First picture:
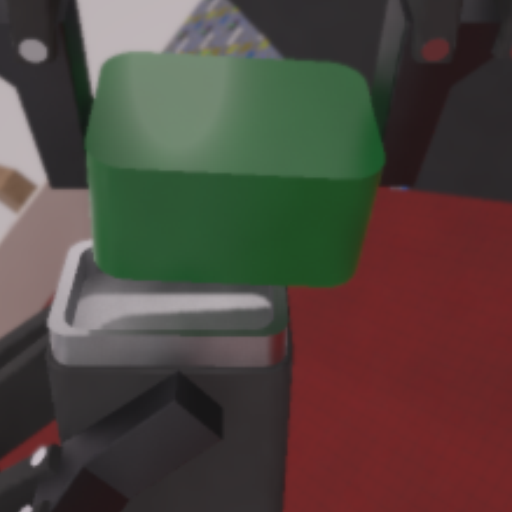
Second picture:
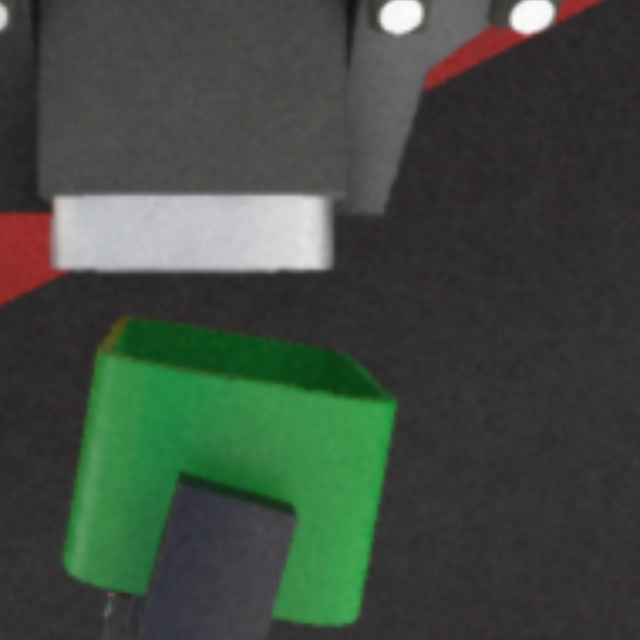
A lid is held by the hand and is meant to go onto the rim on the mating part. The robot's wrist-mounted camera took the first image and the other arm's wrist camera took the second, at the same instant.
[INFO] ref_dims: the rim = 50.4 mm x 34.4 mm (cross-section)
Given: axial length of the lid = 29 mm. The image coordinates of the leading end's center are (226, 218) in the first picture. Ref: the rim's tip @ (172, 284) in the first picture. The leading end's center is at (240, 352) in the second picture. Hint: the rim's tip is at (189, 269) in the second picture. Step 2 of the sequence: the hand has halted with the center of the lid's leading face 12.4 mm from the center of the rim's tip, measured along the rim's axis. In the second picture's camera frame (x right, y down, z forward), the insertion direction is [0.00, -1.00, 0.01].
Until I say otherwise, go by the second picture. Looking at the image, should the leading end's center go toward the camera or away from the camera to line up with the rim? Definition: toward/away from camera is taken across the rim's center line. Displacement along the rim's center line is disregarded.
Toward

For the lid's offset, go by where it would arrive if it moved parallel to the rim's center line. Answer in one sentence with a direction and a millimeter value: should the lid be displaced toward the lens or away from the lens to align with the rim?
It should be displaced 12.3 mm toward the lens.

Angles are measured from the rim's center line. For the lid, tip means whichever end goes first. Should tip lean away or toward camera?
away

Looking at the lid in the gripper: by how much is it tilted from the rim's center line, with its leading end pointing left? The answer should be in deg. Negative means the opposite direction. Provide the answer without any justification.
-10

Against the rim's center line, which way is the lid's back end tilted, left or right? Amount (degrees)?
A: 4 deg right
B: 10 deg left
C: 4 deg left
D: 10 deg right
B

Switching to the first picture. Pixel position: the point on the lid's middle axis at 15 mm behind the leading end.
(230, 165)

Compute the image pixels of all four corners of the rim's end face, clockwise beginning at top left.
(72, 239), (281, 240), (290, 336), (43, 335)

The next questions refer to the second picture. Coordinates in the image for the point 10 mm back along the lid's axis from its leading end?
(229, 417)

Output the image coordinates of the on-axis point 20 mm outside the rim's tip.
(189, 413)

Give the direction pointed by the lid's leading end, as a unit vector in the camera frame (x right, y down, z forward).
[0.16, -0.98, -0.06]

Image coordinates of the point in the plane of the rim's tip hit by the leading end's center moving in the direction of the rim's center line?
(240, 270)

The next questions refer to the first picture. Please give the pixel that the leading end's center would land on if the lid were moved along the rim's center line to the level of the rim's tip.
(225, 263)

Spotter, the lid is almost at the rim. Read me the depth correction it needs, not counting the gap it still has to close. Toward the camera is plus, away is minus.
+7.3 mm

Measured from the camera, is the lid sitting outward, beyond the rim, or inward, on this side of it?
Outward
